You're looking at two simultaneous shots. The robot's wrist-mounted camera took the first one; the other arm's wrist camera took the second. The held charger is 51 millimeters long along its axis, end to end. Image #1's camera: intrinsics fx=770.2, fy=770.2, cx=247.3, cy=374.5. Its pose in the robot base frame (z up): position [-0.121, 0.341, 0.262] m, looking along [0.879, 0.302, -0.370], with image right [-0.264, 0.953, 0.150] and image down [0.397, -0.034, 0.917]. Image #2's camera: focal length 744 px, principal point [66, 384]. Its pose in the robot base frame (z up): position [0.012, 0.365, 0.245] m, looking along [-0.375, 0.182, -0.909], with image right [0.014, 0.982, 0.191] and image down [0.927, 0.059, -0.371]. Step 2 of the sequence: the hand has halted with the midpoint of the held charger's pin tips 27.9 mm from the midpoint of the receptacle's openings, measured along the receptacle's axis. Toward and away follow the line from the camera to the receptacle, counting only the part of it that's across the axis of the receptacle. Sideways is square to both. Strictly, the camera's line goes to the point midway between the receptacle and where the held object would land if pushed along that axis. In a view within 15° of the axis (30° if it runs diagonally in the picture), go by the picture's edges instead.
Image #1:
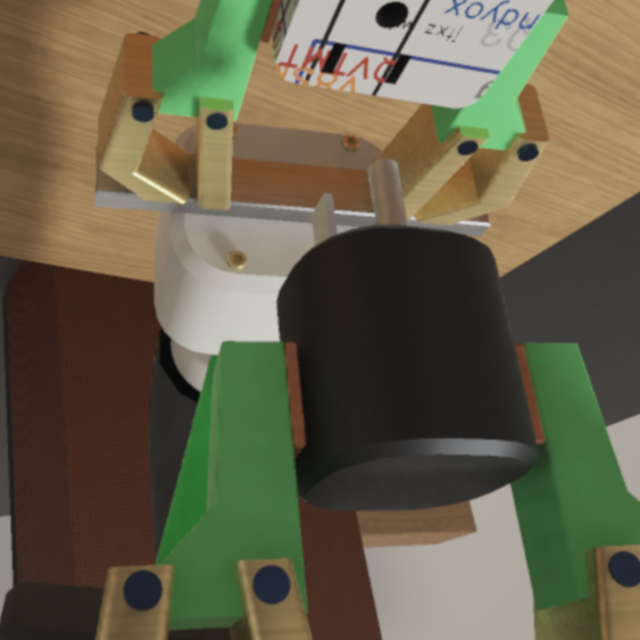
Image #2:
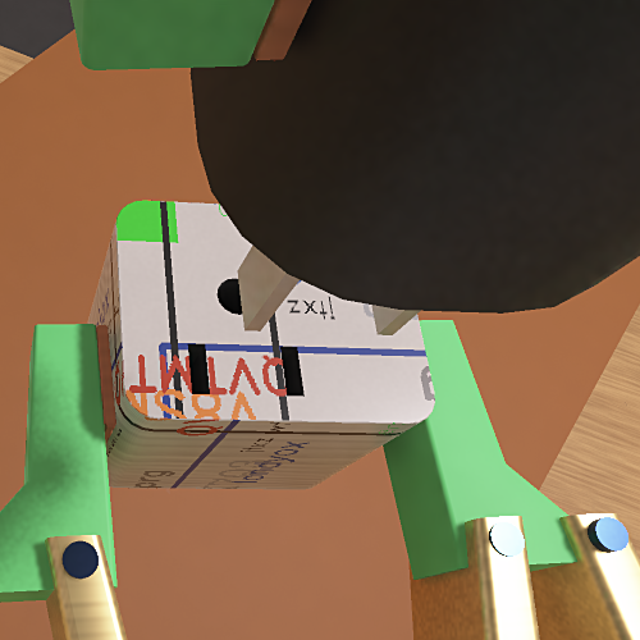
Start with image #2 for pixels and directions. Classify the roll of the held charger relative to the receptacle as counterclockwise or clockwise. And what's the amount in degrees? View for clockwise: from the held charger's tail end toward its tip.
0°
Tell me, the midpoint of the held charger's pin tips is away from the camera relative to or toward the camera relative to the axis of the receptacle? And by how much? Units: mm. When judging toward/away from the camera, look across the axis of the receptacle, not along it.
Toward, 6 mm
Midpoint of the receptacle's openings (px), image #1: [377, 42]
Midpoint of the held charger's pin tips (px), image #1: [367, 188]
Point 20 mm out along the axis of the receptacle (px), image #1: [393, 131]
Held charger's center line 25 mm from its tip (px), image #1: [388, 321]
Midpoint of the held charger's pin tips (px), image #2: [305, 257]
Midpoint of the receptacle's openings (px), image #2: [241, 334]
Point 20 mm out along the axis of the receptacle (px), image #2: [299, 255]
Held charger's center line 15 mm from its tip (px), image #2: [381, 155]
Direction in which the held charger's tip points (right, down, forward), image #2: [-0.10, 0.38, 0.92]
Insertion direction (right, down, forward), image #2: [-0.10, 0.38, 0.92]
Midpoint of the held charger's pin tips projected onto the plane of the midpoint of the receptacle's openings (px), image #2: [221, 371]
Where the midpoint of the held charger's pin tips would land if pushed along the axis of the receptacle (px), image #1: [348, 62]
